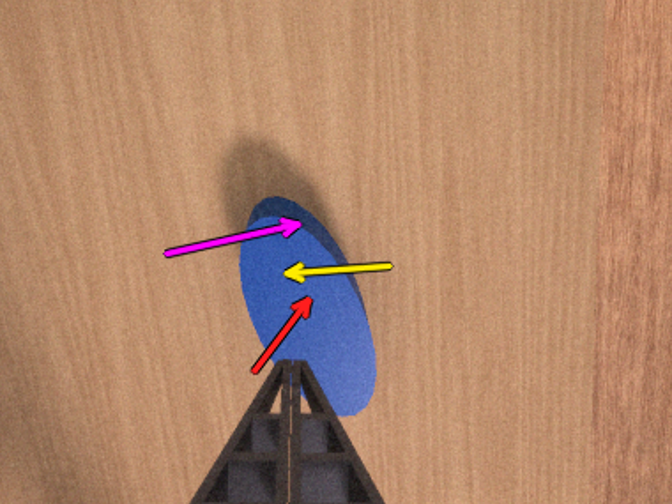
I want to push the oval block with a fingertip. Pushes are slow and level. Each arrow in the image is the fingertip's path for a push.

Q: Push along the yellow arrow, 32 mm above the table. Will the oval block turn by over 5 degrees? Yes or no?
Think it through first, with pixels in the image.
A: The push goes from (389, 266) to (287, 273).
In the image, it goes mostly left.
The center of mass is at (309, 305). Projected to the push's height, it's at (309, 315).
The push's line passes above the center of mass.
Pushing left, above the center of mass, turns it counterclockwise.
Answer: Yes
